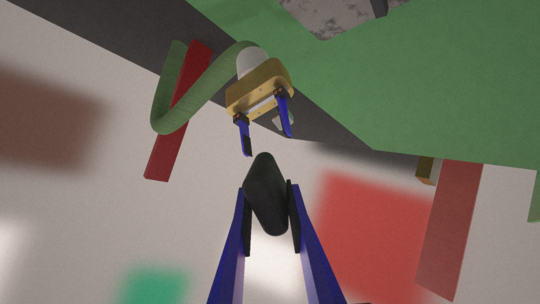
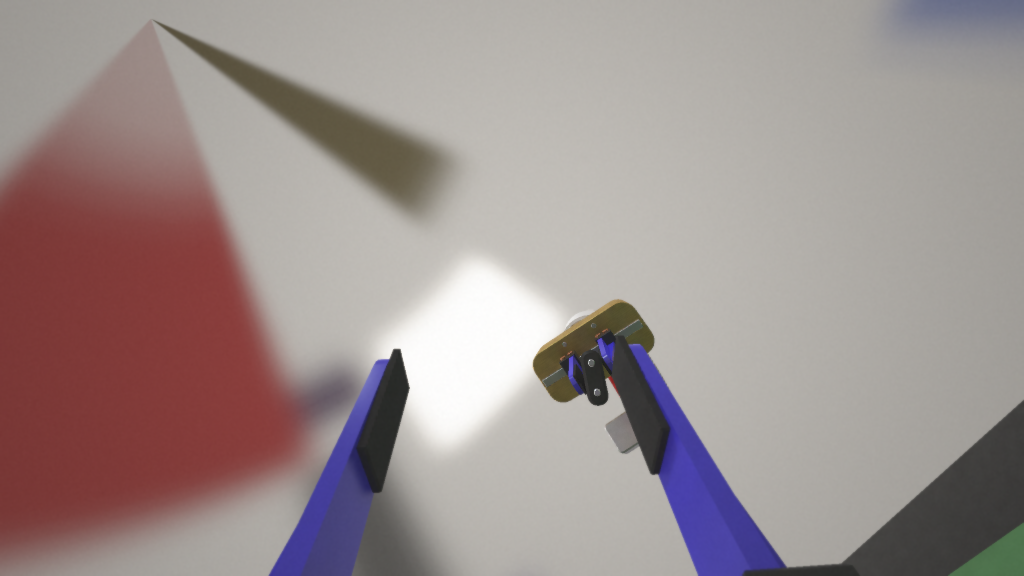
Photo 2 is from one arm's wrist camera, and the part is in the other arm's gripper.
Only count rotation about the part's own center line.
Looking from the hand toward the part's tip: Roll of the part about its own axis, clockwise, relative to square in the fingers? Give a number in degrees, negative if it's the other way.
-22
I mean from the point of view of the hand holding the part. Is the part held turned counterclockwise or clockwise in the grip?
Counterclockwise
